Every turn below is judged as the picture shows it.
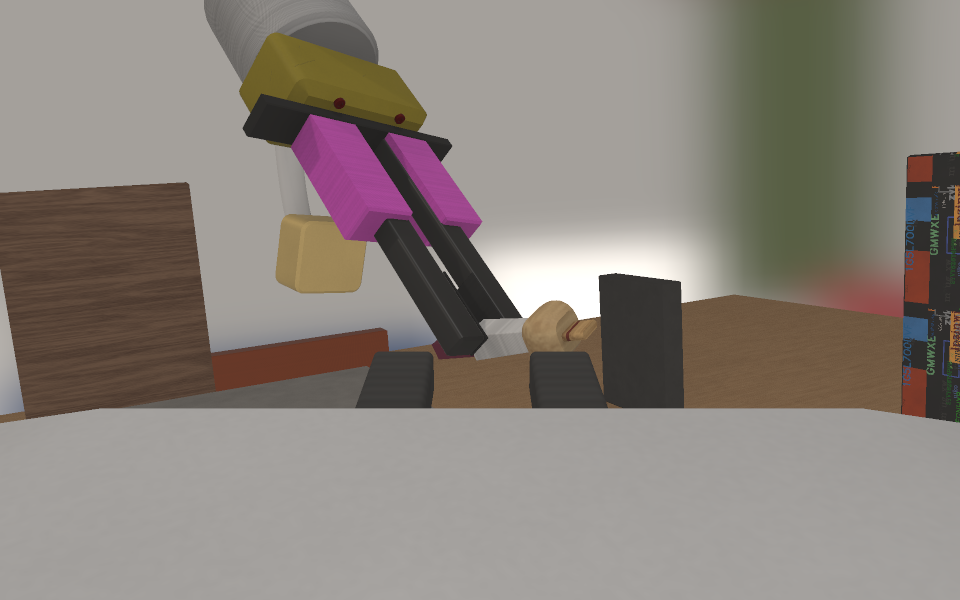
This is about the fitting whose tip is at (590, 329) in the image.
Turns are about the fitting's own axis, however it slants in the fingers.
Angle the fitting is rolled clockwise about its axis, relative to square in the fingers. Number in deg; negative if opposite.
-29
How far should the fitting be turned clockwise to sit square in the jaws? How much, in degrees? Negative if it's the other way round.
29
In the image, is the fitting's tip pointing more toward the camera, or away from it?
toward
